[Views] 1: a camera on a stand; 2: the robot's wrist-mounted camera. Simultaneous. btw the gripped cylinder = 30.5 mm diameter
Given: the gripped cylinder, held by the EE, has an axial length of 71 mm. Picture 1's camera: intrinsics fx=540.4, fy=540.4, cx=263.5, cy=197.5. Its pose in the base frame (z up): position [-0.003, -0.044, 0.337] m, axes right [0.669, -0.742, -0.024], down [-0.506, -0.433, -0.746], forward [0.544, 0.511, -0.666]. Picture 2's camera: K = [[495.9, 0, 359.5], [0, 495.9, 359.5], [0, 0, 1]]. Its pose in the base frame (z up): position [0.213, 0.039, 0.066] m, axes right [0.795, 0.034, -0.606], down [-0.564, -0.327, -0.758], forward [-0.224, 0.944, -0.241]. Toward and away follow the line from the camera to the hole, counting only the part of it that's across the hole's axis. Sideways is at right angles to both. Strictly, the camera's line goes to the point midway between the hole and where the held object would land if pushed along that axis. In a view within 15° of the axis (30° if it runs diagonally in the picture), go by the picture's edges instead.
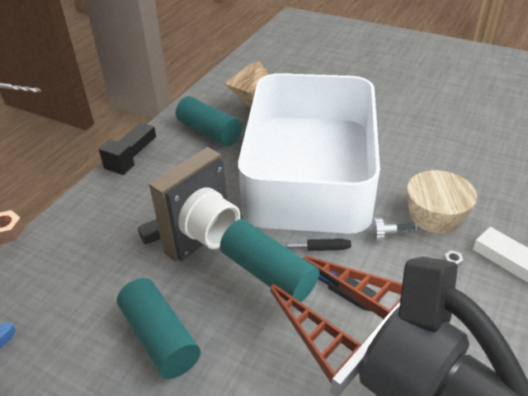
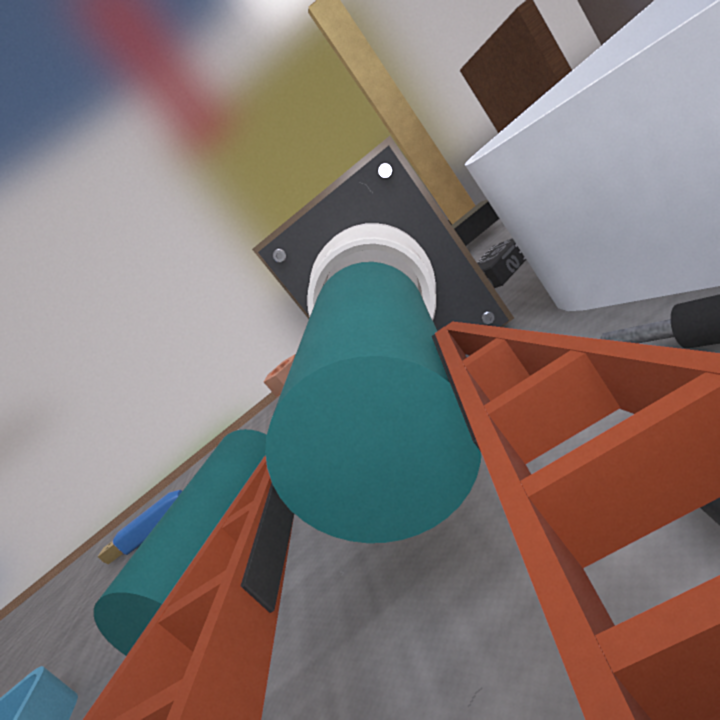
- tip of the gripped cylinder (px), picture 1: [233, 236]
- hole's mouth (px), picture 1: [223, 227]
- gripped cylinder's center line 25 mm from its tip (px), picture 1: [257, 253]
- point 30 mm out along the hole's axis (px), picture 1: [251, 246]
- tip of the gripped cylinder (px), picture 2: [369, 317]
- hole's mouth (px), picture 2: [371, 303]
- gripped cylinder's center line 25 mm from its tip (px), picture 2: [370, 348]
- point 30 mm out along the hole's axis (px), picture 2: [369, 330]
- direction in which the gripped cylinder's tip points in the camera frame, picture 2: [0.01, -0.36, 0.93]
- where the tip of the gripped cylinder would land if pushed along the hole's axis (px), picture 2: [370, 307]
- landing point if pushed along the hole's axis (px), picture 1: [222, 228]

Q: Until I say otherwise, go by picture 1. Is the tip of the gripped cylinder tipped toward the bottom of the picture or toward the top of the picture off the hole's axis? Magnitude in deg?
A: 1° up

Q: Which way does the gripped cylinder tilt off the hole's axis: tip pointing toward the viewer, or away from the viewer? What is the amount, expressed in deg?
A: 2° toward

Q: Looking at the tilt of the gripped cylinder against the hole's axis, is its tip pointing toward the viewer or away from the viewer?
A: toward

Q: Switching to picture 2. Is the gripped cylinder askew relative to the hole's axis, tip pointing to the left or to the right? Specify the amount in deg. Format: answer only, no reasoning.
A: 1° left

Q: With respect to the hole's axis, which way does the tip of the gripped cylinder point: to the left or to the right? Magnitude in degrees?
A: 1° left
